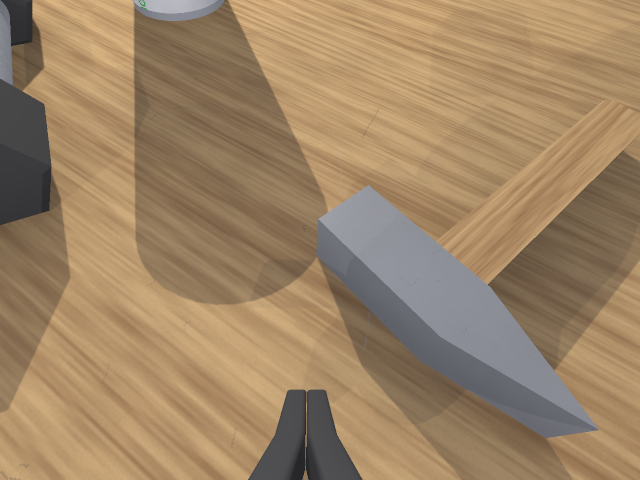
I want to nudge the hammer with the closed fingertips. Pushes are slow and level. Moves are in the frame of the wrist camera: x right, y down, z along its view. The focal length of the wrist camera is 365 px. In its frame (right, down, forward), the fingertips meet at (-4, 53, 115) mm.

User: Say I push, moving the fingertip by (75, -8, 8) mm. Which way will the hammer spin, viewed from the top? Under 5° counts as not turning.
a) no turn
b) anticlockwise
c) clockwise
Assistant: b

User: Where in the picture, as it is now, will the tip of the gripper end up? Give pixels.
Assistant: (530, 373)

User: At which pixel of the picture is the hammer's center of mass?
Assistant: (430, 281)
